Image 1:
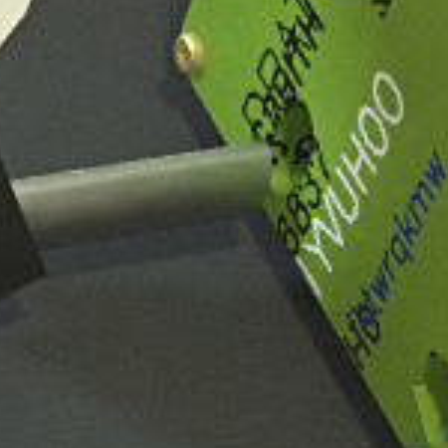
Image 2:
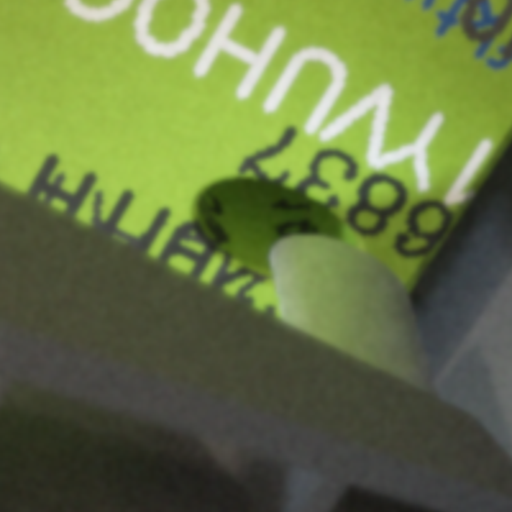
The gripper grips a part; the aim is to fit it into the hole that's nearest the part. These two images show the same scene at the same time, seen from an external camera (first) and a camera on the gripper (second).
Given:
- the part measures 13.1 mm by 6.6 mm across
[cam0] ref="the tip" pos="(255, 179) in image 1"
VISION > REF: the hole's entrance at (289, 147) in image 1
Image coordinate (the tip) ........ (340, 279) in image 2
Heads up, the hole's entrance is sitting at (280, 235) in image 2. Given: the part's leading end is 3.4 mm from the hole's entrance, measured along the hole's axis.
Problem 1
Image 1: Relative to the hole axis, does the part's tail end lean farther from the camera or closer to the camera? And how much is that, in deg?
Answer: 0 degrees
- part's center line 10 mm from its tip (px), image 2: (356, 341)
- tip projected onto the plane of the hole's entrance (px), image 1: (278, 175)
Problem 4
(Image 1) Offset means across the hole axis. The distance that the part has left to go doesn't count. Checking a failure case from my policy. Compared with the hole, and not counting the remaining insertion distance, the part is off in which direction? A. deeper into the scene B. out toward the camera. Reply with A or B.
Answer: A
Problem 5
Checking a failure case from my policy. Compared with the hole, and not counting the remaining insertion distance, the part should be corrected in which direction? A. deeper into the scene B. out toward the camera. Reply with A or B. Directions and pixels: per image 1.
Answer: B
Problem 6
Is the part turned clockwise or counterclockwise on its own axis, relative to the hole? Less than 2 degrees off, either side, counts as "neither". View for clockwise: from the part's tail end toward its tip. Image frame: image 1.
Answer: neither
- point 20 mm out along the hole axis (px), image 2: (313, 355)
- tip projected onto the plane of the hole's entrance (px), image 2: (334, 260)
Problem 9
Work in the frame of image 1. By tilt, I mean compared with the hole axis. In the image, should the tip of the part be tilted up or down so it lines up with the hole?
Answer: up
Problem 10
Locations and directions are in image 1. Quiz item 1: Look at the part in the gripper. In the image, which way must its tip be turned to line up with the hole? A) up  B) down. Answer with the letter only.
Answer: A
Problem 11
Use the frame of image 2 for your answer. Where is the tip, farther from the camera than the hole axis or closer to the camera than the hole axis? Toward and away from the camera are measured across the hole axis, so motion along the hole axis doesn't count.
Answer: farther
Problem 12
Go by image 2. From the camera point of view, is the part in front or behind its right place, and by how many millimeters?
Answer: Behind, 3.7 mm
